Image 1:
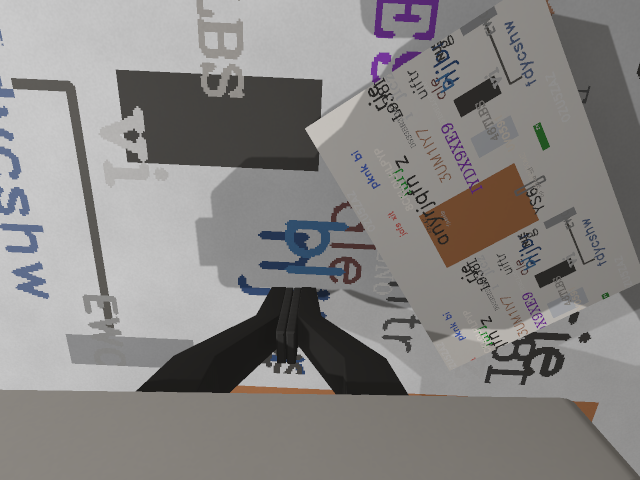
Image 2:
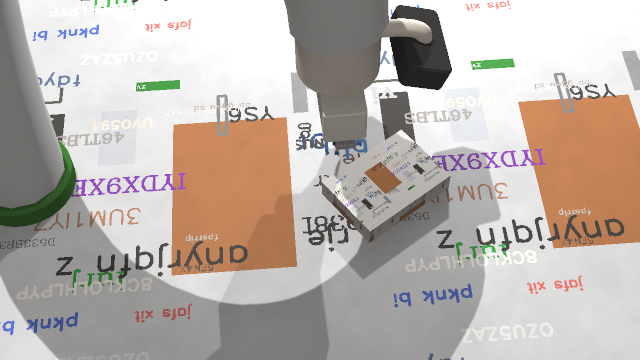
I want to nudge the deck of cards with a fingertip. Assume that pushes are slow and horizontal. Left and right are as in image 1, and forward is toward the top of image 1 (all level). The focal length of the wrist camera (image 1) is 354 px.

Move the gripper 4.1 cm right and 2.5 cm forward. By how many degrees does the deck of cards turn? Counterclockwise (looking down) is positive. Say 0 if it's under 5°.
0

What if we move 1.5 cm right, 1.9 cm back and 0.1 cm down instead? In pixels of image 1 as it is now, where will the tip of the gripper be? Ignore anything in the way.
[337, 348]

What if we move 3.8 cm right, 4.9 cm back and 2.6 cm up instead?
[410, 477]
